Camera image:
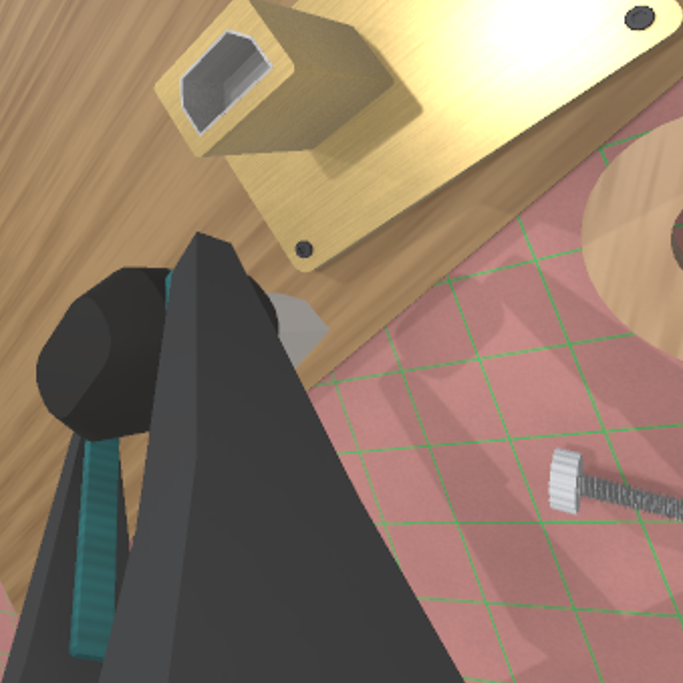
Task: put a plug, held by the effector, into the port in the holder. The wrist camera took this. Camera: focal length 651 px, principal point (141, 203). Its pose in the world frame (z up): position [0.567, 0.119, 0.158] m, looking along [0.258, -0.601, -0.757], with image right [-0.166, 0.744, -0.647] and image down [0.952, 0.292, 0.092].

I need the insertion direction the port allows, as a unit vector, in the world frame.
[0.00, 0.00, -1.00]
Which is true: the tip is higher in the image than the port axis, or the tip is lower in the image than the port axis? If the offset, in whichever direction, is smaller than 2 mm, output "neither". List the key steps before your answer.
Tip at (276, 343), port at (218, 78)
Gap along the axis ≈ 8.7 mm
Pushed straight in, it lands at (300, 330)
Its miss has a component of 262.0 px toward the bottom of the picture
Scale that way ≈ 5.49 px/mm
Offset = 262.0 / 5.49 = 47.7 mm
Answer: Lower
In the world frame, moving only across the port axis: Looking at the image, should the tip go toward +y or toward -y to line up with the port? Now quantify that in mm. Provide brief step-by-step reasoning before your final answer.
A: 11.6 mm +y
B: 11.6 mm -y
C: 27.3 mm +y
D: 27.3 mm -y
Move toward the bottom of the picture ≈ -47.7 mm, along [0.90, 0.43, 0.00]
Move further from the camera ≈ 7.5 mm, along [0.43, -0.90, 0.00]
y: -47.7 × 0.43 + 7.5 × -0.9 = -27.3 mm
Answer: D
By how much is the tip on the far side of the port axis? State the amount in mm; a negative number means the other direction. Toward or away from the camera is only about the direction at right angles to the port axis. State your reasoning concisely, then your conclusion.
Tip at (276, 343), port at (218, 78)
Gap along the axis ≈ 8.7 mm
Pushed straight in, it lands at (300, 330)
Its miss has a component of 36.0 px nearer to the camera
Scale that way ≈ 4.8 px/mm
Offset = 36.0 / 4.8 = 7.5 mm
Answer: -7.5
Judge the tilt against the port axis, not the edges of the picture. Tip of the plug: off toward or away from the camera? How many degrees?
Toward, 6°
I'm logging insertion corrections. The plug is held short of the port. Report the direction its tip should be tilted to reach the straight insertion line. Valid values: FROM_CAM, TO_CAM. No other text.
FROM_CAM
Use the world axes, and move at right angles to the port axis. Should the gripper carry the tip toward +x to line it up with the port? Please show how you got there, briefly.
Move toward the bottom of the picture ≈ -47.7 mm, along [0.90, 0.43, 0.00]
Move further from the camera ≈ 7.5 mm, along [0.43, -0.90, 0.00]
x: -47.7 × 0.9 + 7.5 × 0.43 = -39.7 mm
Answer: No
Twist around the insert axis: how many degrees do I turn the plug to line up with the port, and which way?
16°, clockwise
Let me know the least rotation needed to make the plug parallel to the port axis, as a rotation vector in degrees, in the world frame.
[-10, 8, 0]
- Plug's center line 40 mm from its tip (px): (87, 356)
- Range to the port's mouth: 12.5 cm
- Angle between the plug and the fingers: 62°
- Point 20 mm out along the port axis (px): (150, 72)
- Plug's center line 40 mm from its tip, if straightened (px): (115, 427)
